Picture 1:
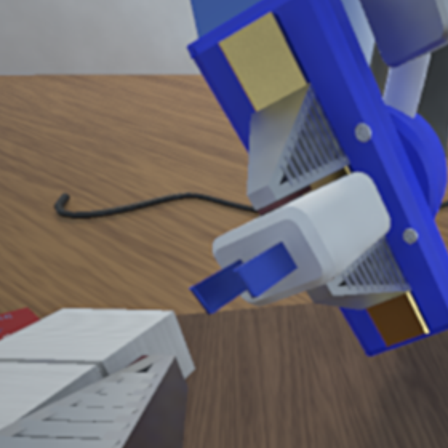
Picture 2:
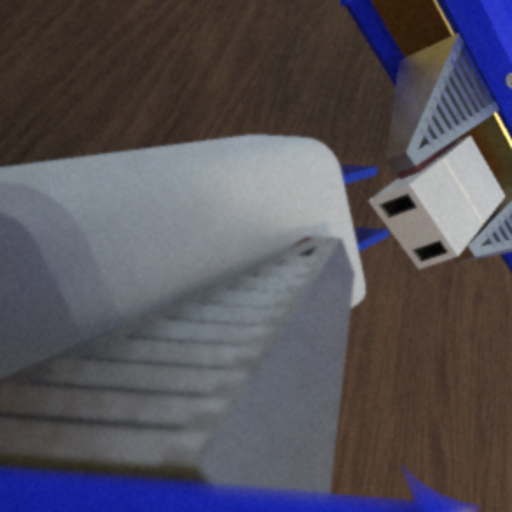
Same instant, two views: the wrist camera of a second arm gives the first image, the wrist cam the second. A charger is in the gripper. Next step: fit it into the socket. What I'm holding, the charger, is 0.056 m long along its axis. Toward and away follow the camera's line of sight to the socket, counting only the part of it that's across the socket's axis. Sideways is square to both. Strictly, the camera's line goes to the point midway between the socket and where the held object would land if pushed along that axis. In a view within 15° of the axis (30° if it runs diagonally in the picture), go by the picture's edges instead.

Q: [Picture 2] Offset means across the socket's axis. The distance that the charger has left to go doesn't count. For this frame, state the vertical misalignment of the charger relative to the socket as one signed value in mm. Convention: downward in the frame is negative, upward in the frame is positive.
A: +10.2 mm
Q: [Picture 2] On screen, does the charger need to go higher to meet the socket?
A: No
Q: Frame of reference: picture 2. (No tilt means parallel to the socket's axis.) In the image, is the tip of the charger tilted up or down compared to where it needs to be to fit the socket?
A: down
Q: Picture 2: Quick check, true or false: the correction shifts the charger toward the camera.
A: False
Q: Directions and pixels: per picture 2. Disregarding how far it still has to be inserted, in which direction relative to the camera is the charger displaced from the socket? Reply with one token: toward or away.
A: toward
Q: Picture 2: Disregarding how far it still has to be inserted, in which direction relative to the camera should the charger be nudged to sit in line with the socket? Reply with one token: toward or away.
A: away
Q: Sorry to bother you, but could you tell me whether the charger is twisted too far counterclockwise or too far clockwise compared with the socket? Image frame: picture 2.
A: Clockwise
